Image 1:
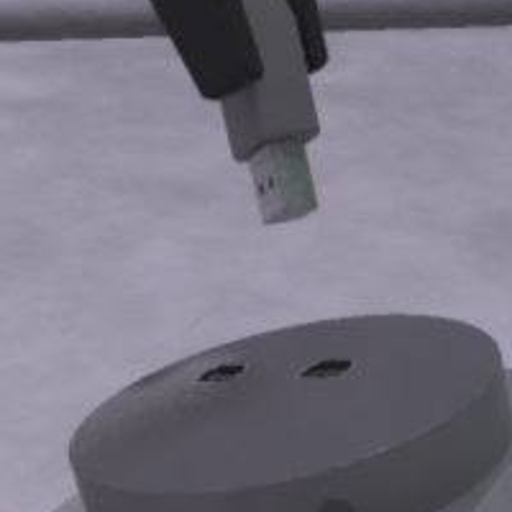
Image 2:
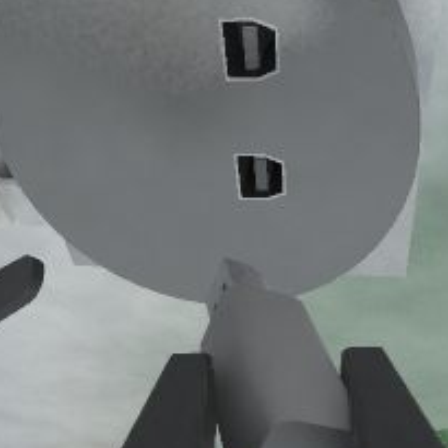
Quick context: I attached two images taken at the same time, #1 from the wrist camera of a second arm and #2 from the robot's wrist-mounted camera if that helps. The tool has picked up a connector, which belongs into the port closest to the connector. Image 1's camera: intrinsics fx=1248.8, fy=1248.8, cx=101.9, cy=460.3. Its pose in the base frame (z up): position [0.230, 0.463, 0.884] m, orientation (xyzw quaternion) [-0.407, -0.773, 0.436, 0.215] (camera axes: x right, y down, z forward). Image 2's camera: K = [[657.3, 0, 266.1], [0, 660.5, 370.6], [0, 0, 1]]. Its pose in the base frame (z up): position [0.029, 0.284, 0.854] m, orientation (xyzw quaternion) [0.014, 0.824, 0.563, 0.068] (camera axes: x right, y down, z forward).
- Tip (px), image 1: [292, 216]
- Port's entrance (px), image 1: [328, 368]
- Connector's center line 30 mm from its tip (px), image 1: [253, 46]
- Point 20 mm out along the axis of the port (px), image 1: [303, 261]
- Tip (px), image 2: [236, 285]
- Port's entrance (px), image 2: [260, 177]
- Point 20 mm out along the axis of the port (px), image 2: [244, 250]
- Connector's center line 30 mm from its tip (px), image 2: [281, 410]
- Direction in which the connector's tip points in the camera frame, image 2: [-0.21, -0.59, 0.78]
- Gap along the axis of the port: 28.2 mm
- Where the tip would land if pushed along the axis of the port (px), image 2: [259, 177]
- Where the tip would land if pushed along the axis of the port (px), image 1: [327, 369]
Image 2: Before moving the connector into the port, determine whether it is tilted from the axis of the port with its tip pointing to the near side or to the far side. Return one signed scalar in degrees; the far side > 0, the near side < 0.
17
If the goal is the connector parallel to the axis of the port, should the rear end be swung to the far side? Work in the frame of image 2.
Yes
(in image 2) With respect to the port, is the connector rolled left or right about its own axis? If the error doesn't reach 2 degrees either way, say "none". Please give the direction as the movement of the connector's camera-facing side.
Right
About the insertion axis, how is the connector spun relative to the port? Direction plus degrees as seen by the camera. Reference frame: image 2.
CW 28°
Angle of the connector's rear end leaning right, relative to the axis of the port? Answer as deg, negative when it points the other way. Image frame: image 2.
16
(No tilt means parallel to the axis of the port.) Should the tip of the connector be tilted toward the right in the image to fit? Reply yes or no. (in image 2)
yes
